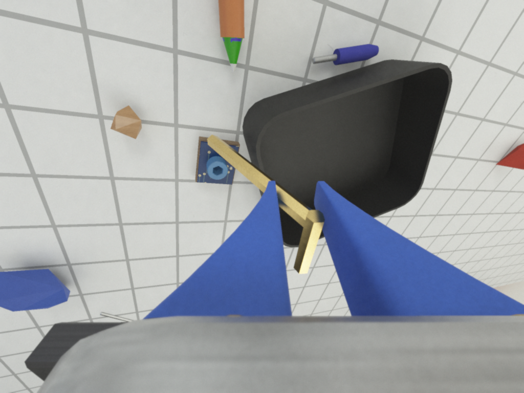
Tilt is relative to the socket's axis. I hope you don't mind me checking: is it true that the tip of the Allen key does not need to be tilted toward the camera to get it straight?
Yes
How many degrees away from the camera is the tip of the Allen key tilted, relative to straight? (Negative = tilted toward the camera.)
-8°
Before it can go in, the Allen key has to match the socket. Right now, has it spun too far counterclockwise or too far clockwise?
counterclockwise
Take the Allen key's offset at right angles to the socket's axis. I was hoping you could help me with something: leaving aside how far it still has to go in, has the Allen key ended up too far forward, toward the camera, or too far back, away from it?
forward
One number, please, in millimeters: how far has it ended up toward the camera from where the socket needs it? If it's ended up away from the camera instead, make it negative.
+31.3 mm
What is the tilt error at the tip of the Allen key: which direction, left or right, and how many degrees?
Left, 20°
